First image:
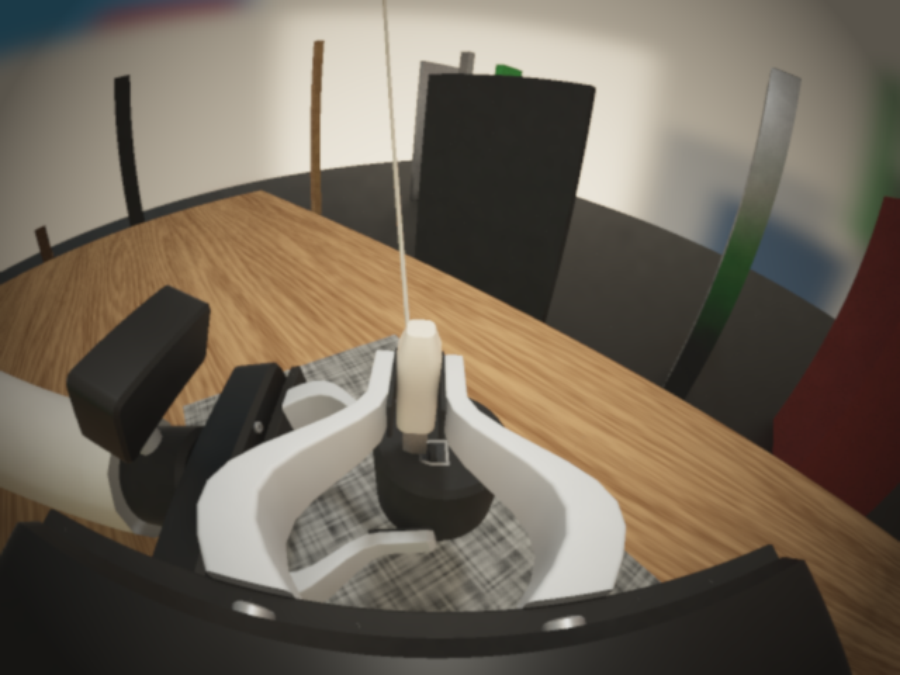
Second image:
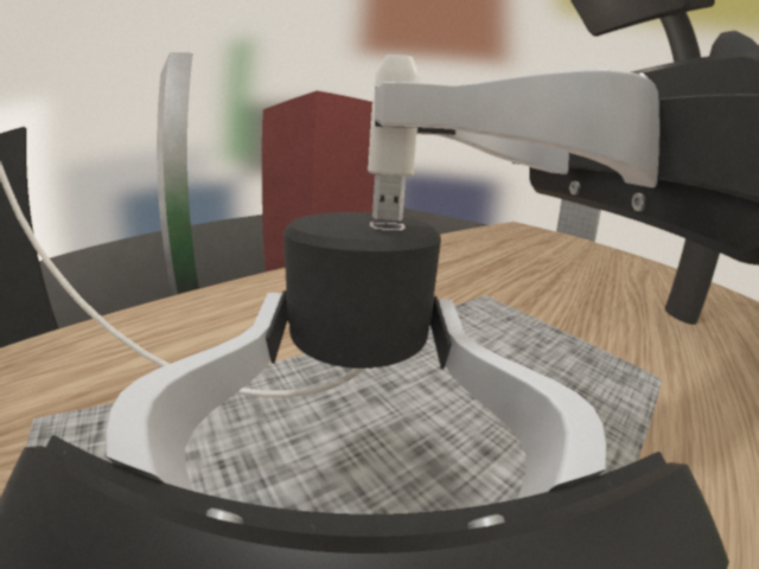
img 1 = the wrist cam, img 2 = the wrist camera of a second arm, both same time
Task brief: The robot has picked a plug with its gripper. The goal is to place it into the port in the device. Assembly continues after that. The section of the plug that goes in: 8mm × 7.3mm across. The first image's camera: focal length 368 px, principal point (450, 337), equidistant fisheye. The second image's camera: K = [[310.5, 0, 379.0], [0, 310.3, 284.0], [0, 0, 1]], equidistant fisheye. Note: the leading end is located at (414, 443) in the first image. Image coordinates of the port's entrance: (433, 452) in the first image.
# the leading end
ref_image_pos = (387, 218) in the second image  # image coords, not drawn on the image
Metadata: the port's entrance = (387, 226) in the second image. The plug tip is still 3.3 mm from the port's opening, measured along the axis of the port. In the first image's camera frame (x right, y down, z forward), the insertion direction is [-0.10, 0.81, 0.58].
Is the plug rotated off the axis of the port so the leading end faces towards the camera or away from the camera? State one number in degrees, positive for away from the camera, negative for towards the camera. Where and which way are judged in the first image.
0
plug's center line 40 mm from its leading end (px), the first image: (420, 342)
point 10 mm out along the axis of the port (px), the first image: (435, 432)
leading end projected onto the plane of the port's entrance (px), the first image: (414, 450)
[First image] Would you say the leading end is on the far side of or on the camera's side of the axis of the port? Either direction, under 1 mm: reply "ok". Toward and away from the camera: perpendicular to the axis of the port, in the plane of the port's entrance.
ok
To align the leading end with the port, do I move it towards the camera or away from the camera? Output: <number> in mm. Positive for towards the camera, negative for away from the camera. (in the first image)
0.2
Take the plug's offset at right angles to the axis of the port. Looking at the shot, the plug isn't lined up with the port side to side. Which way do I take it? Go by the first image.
Right
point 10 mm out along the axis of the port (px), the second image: (389, 192)
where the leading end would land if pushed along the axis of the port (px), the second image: (386, 230)
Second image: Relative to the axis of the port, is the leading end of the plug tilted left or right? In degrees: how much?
0 degrees
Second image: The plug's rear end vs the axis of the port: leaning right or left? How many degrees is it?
0 degrees
